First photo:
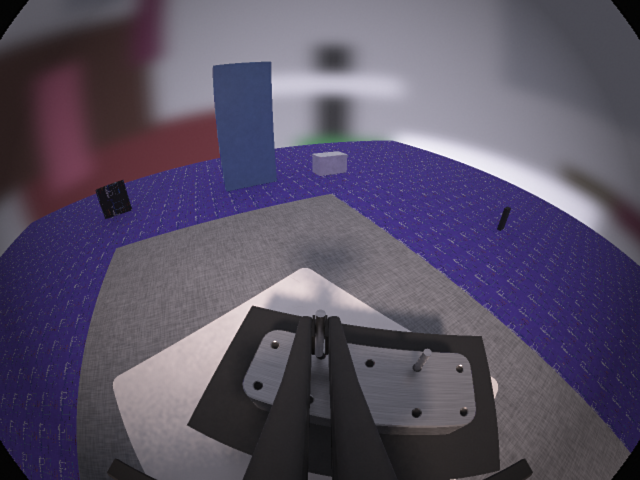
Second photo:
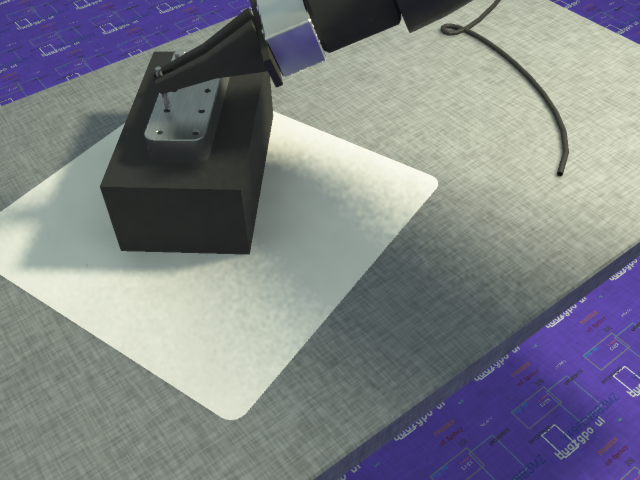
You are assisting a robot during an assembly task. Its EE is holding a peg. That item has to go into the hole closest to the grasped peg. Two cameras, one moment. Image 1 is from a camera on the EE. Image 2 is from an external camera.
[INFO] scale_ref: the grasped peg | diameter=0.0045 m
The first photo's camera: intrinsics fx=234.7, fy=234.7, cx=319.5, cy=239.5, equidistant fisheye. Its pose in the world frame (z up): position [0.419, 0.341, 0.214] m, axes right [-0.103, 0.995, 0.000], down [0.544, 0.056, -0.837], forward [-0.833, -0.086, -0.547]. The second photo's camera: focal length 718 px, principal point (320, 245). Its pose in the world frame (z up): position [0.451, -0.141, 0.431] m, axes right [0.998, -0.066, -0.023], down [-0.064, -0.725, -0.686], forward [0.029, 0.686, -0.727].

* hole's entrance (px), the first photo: (321, 355)
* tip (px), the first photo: (318, 353)
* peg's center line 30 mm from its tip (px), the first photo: (320, 320)
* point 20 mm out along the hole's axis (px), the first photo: (321, 336)
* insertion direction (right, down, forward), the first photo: [0.00, 0.84, 0.55]
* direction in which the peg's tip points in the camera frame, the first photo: [-0.03, 0.86, 0.52]
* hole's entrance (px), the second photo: (167, 110)
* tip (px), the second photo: (167, 106)
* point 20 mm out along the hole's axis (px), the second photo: (162, 89)
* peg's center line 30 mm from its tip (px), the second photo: (159, 73)
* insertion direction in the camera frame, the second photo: [0.02, 0.69, 0.73]
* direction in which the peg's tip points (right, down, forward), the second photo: [0.06, 0.70, 0.71]
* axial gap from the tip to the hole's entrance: 4.2 mm
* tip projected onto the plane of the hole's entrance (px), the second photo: (168, 111)
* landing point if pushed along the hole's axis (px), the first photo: (318, 357)
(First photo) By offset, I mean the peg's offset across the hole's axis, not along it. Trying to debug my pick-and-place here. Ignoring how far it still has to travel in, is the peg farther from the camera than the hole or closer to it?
Closer
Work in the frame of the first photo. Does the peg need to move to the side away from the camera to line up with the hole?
Yes
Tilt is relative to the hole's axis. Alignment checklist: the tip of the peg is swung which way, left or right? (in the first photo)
left
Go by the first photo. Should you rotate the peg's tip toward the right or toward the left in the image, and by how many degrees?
Toward the right, 2°
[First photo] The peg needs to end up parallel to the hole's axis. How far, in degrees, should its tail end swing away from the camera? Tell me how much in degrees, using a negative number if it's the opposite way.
-2
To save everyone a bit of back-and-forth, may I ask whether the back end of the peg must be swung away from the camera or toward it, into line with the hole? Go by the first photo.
Toward
